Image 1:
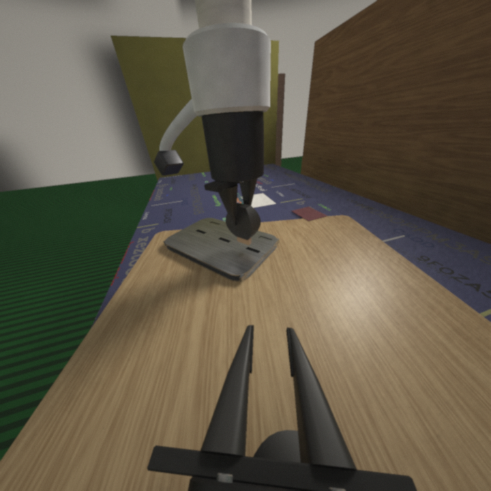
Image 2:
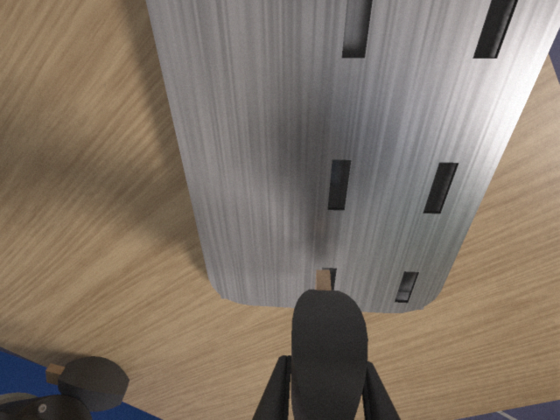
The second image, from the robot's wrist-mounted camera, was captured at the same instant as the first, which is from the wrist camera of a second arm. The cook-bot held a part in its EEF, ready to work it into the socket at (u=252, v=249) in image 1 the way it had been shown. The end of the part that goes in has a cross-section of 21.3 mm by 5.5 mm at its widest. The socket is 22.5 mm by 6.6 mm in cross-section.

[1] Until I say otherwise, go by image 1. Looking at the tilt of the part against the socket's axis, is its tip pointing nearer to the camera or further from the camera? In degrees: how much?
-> 0°
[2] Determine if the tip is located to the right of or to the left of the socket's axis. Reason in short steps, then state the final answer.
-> Tip at (244,242), socket at (252,249)
Gap along the axis ≈ 11.3 mm
Pushed straight in, it lands at (244,248)
Its miss has a component of 8.2 px to the left
Scale that way ≈ 0.67 px/mm
Offset = 8.2 / 0.67 = 12.2 mm
Final answer: Left
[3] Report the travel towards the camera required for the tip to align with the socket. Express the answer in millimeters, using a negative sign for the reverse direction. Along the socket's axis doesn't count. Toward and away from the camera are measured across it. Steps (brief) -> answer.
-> Image 1: tip at (244,242), socket at (252,249)
Image 2: tip at (321,285), socket at (327,283)
Let g be the gap along the axis, d the offset away from image 1's camera, and s the offset to the right in image 1
s ≈ -12.2 mm
In image 1 it looks 11.4 mm out along the axis: 0.81 g + 0.58 d + 0.02 s = 11.4
In image 2 it looks 0.7 mm out along the axis: 0.77 g - 0.32 d + 0.55 s = 0.7
Solving: g = 11.4 mm, d = 4.2 mm
Final answer: 4.2
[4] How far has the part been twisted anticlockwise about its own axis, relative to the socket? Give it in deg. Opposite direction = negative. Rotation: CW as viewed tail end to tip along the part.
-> 0
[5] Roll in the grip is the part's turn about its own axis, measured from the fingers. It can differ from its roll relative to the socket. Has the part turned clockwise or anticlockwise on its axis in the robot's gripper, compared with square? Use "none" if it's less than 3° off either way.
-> none
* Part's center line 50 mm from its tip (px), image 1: (242,210)
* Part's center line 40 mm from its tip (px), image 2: (325,382)
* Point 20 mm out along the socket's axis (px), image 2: (329,320)
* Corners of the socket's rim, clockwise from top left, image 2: (322,267), (336,268), (332,298), (319,298)
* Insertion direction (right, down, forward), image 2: [0.08, -0.61, 0.79]
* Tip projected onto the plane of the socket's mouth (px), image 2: (320,265)
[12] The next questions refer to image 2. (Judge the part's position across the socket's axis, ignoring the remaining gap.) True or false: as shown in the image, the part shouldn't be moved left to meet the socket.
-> True
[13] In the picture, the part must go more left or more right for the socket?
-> More right
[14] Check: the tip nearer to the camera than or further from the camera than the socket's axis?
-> Nearer
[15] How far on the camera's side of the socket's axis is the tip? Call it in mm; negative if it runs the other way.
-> 12.5
